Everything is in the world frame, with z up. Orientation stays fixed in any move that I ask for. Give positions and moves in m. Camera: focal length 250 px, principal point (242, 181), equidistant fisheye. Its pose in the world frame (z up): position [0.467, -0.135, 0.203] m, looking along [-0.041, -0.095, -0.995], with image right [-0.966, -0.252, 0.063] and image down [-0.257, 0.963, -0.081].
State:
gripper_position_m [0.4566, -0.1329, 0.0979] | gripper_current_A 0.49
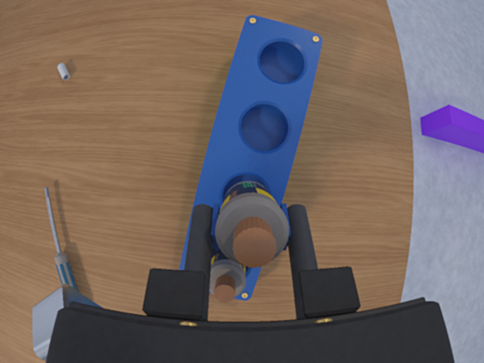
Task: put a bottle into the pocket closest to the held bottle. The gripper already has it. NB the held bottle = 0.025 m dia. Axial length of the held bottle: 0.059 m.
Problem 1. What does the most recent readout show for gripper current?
0.49 A
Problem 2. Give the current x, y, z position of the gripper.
[0.4566, -0.1329, 0.0979]
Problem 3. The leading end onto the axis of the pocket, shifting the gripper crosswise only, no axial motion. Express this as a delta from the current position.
[-0.0010, 0.0040, -0.0008]
